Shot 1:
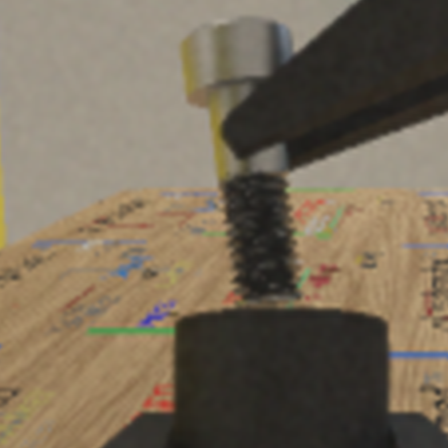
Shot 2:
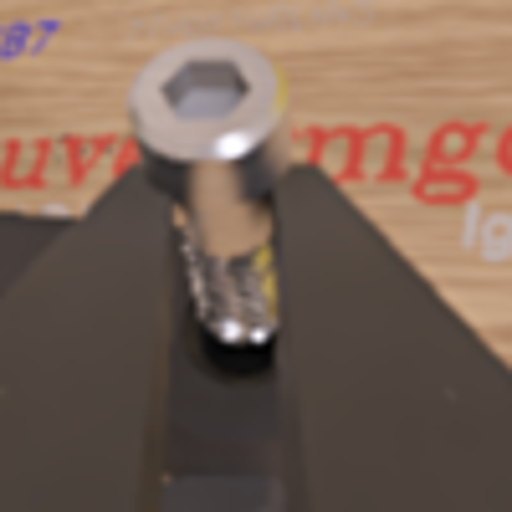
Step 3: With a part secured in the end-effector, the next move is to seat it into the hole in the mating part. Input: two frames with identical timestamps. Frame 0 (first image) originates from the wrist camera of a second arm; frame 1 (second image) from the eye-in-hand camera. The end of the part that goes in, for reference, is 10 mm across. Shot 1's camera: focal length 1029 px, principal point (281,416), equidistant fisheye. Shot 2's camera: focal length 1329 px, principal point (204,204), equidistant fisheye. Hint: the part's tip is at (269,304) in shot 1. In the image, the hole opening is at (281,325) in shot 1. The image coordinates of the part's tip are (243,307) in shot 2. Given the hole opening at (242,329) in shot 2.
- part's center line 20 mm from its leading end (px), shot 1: (250,156)
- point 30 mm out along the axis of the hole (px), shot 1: (281,112)
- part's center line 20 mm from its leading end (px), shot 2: (225,202)
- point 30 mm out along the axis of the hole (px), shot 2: (247,203)
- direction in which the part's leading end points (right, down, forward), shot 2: [0.12, 0.61, 0.79]
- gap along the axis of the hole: 3 mm
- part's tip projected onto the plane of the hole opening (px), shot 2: (243,317)
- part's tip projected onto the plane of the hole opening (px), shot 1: (269,325)
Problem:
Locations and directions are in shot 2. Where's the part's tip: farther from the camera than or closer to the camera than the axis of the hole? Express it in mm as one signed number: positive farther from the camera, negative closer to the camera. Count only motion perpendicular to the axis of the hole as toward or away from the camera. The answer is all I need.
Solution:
+2
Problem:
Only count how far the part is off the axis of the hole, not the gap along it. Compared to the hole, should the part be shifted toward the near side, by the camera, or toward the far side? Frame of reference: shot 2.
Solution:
Toward the near side, 2 mm.
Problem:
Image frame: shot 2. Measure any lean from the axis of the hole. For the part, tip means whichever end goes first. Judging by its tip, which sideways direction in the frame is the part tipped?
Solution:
Right
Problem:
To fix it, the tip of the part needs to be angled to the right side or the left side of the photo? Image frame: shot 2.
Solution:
It needs to be angled to the left side.
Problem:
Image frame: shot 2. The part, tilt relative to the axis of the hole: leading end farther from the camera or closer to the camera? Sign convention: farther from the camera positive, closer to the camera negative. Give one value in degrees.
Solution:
-7.8
